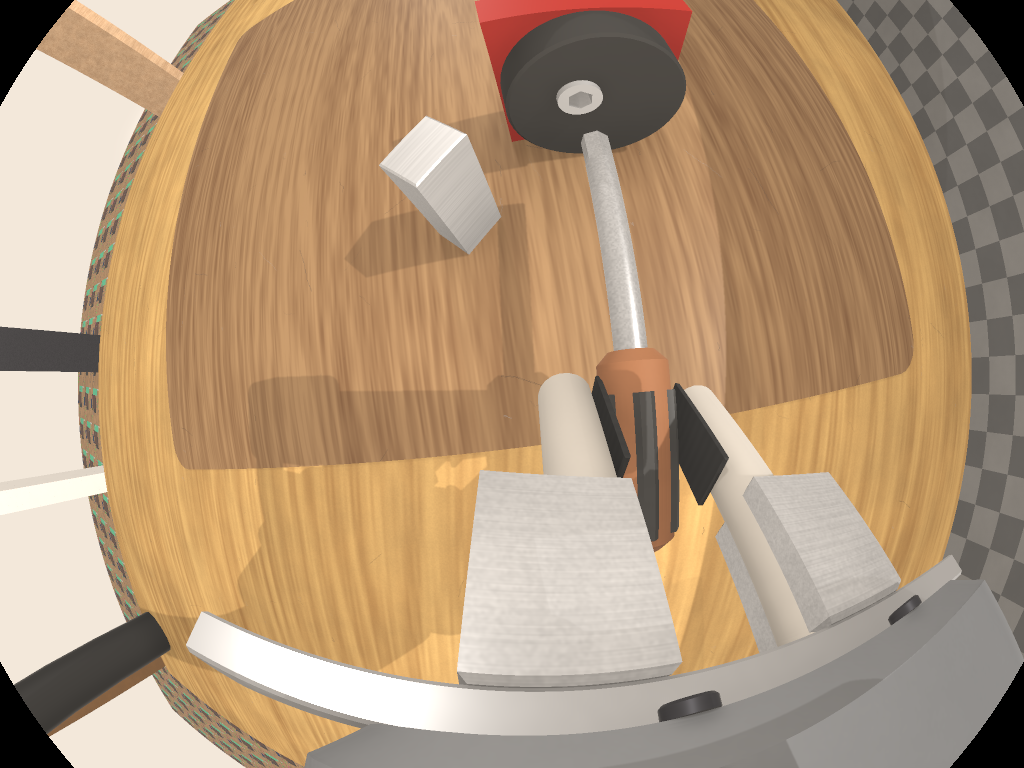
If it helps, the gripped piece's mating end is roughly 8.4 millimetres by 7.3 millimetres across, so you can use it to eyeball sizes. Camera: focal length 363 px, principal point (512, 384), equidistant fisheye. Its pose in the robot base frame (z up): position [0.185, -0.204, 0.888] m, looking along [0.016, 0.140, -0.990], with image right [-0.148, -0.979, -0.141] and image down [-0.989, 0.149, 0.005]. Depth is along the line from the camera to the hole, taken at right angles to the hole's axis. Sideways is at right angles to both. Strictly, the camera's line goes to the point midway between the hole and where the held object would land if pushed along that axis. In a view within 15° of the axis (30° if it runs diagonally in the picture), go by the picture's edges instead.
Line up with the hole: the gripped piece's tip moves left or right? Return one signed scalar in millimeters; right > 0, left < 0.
0
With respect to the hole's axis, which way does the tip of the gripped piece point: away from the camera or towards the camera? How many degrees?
Away, 3.3°
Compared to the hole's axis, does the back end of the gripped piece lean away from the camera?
No
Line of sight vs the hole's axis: 47.2°
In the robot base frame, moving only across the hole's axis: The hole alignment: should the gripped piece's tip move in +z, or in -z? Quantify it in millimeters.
0 mm
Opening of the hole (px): (580, 100)
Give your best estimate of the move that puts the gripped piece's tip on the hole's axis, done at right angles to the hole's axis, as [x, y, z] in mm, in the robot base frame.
[0.0, 0.0, 0.0]
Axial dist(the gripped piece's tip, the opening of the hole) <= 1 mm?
No
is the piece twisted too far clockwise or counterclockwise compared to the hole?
clockwise
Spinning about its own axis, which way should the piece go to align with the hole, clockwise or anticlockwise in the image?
It should go anticlockwise.
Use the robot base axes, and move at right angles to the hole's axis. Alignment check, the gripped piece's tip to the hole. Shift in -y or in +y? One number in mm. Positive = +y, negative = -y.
0
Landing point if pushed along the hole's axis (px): (580, 100)
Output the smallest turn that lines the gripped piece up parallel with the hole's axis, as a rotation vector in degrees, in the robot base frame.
[0, -2, 4]
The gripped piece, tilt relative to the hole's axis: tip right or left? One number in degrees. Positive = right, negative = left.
3.2
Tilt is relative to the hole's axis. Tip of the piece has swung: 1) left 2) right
2
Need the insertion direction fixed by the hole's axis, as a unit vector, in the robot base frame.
[1.00, 0.00, 0.00]
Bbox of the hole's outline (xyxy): [568, 91, 592, 108]
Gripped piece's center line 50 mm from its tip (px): (623, 293)
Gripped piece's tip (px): (593, 138)
